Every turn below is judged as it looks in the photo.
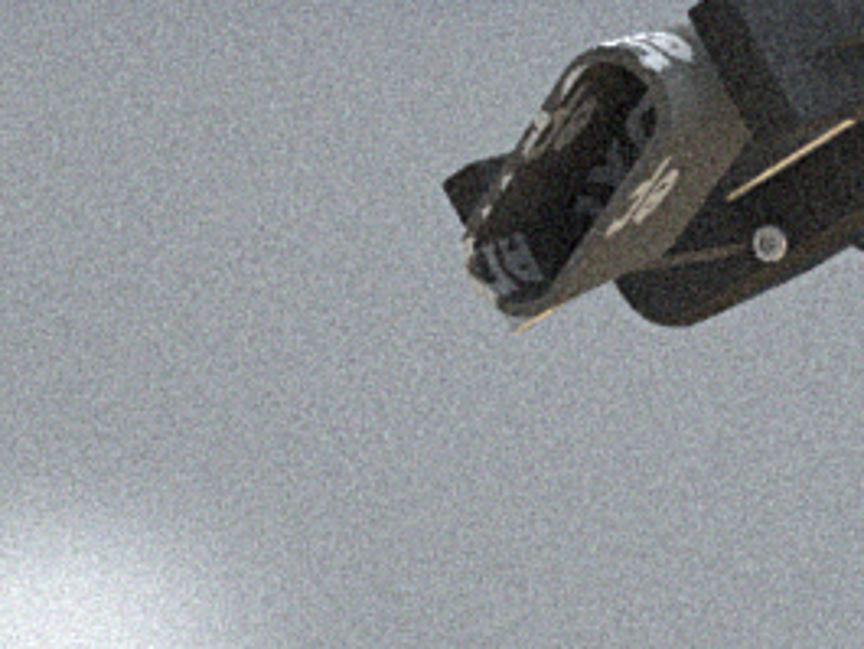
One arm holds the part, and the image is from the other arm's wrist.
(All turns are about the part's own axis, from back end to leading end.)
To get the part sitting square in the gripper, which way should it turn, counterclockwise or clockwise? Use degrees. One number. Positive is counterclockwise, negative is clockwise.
-21
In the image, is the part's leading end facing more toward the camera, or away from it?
toward
